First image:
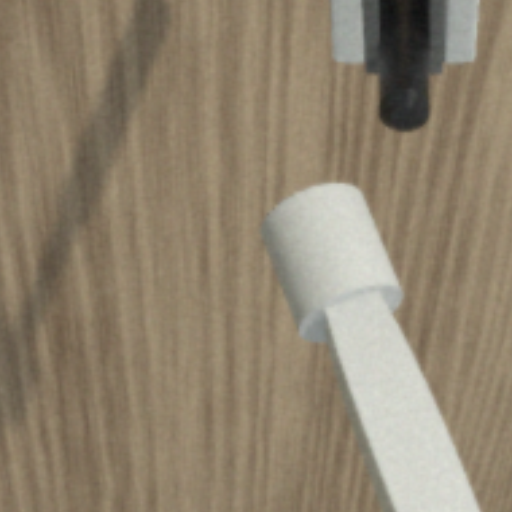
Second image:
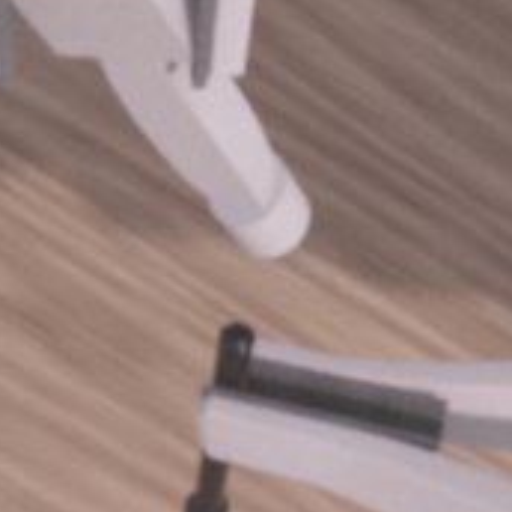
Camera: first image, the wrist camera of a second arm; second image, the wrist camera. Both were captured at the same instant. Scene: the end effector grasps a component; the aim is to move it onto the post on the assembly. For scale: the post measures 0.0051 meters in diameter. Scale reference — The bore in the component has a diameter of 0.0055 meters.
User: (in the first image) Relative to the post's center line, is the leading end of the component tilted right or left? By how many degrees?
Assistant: Left, 22 degrees
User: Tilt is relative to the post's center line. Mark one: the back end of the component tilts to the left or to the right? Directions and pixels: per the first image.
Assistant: right
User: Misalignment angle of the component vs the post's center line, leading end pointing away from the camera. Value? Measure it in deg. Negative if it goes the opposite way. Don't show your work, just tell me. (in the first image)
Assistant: -19
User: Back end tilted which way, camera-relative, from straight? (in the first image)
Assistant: Away from the camera.
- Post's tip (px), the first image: (404, 119)
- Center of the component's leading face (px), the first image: (311, 213)
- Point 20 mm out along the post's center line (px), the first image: (404, 271)
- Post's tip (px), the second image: (238, 332)
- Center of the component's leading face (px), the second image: (272, 221)
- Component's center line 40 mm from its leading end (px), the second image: (152, 58)
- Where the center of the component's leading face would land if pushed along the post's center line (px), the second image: (259, 285)
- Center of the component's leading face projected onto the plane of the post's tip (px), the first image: (316, 116)
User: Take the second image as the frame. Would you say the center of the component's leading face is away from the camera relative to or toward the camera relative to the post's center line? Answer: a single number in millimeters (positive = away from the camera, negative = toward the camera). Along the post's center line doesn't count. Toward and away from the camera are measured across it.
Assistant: 8.3
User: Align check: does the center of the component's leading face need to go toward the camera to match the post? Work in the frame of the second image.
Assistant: Yes
